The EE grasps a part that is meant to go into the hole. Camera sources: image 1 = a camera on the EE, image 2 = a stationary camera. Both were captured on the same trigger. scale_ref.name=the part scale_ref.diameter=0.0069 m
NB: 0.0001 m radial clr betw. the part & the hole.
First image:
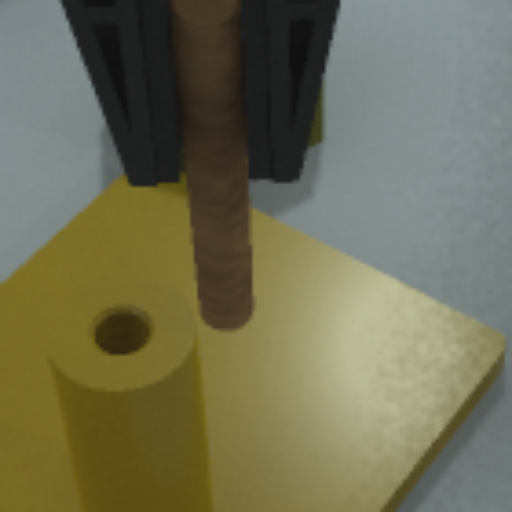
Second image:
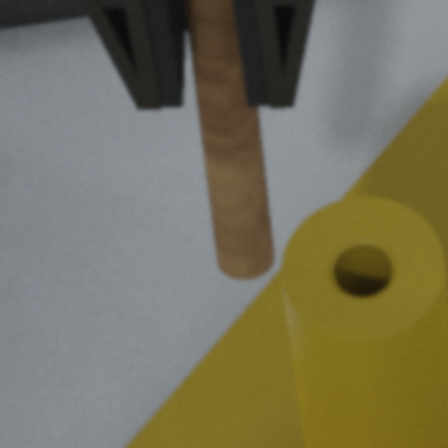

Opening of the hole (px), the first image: (121, 330)
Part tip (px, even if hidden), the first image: (226, 309)
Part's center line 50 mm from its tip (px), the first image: (209, 61)
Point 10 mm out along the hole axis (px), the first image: (113, 278)
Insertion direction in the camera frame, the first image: [0.00, 0.68, 0.74]
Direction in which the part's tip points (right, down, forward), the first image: [-0.01, 0.52, 0.86]
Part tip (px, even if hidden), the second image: (246, 260)
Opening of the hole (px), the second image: (362, 267)
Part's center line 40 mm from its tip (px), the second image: (217, 22)
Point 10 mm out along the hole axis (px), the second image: (358, 225)
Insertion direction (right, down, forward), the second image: [0.01, 0.45, 0.89]
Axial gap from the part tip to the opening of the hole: 2.9 mm
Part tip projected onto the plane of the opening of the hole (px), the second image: (248, 272)
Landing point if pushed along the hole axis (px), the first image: (227, 323)
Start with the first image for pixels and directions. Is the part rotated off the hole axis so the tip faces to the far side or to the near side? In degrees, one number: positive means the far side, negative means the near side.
11
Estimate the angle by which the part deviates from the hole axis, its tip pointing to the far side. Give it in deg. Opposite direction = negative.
11
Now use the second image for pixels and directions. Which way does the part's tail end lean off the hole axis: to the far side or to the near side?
Far side
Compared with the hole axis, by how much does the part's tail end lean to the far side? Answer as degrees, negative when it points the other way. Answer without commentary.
11
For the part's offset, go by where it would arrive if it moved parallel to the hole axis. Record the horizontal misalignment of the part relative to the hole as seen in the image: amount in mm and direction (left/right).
13.5 mm left
